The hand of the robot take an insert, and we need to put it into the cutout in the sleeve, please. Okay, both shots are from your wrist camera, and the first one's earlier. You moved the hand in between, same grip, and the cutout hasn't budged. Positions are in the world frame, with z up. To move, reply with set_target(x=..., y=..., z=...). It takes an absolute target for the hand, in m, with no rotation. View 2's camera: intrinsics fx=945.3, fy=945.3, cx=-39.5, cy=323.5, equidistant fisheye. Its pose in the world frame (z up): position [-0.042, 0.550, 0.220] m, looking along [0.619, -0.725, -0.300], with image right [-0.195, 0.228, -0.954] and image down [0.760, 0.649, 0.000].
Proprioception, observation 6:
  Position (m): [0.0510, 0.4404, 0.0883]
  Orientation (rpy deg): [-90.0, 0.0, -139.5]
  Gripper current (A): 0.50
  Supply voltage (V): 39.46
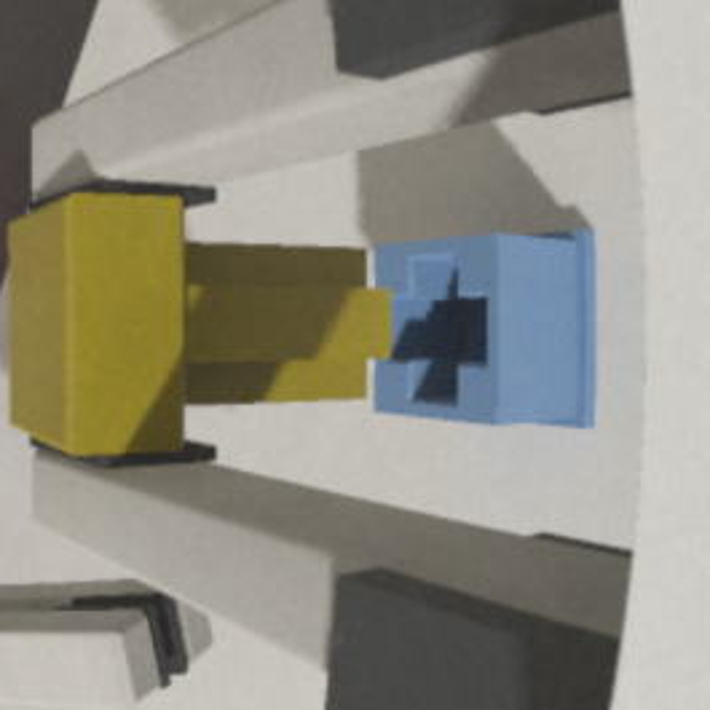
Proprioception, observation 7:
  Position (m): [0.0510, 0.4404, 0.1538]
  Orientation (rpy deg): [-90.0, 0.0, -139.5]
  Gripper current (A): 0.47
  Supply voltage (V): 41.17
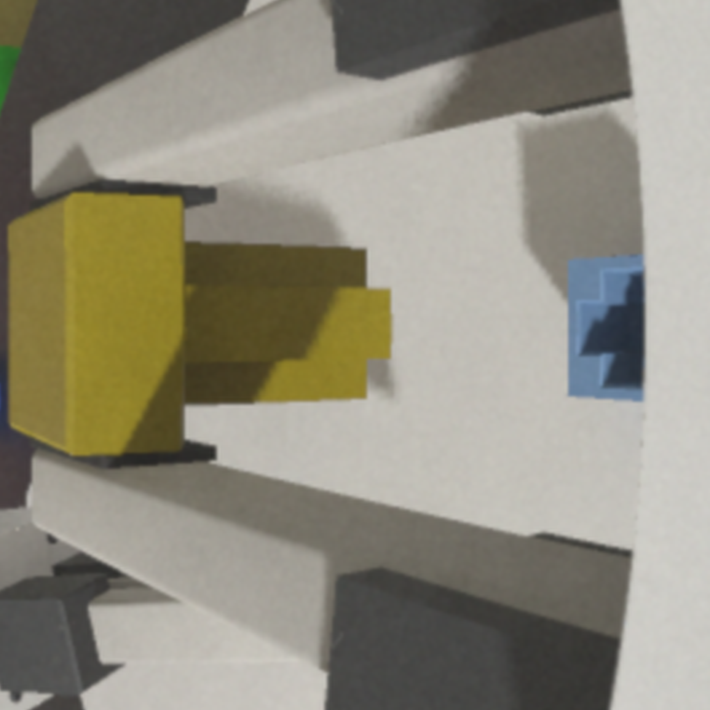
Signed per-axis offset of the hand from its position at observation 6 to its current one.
[0.0000, 0.0000, 0.0655]

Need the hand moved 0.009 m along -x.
set_target(x=0.0420, y=0.4404, z=0.1538)
